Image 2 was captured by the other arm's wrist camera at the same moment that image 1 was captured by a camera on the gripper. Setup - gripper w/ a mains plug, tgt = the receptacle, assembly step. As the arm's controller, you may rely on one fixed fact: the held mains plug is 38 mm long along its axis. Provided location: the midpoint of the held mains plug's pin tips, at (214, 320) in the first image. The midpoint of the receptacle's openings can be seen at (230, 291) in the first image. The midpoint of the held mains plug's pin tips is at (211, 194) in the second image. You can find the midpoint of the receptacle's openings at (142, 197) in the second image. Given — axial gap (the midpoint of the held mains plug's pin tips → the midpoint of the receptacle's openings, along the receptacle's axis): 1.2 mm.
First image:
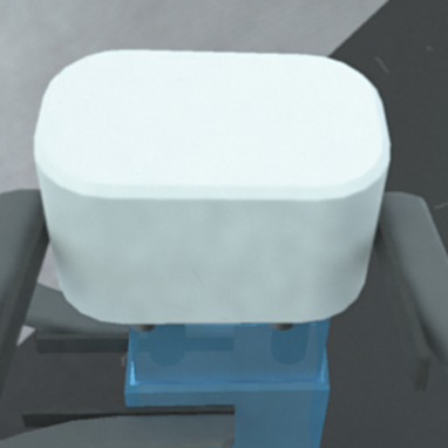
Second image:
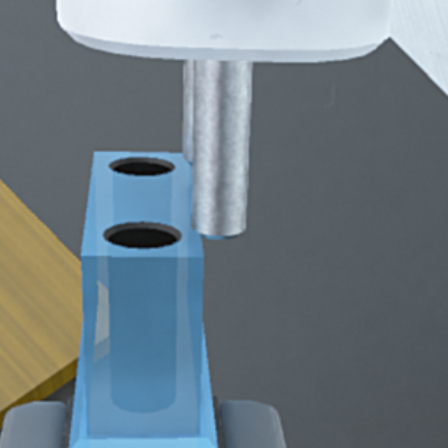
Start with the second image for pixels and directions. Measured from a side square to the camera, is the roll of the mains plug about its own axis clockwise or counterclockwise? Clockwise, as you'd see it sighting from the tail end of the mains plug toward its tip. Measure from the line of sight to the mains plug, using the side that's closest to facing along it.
counterclockwise

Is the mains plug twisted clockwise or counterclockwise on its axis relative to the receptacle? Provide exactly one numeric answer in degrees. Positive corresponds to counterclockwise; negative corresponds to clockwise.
0.0

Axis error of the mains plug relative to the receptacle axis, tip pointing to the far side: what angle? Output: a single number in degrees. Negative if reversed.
0.0

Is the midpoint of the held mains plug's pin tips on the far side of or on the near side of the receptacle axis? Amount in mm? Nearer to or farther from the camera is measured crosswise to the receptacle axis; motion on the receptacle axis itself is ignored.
2 mm to the near side

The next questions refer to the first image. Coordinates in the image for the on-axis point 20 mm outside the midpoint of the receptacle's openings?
(233, 196)

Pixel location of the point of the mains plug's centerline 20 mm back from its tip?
(215, 225)

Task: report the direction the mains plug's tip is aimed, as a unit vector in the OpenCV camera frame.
[-0.09, 0.71, 0.70]

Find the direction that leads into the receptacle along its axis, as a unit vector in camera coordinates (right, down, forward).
[-0.09, 0.71, 0.70]

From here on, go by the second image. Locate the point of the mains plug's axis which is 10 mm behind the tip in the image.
(214, 78)

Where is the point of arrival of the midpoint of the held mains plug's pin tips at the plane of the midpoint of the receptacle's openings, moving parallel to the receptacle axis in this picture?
(211, 207)

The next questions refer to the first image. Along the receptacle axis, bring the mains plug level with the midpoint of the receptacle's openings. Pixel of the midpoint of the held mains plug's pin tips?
(213, 325)
